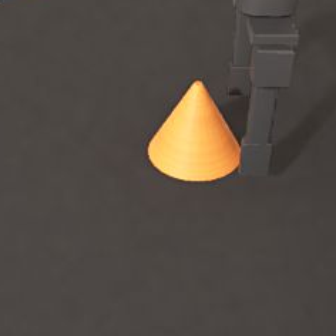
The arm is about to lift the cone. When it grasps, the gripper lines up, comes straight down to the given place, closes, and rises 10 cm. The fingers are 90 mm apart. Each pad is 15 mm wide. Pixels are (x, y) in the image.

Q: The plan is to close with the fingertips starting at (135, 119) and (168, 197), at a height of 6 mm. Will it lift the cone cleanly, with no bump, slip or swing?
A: No
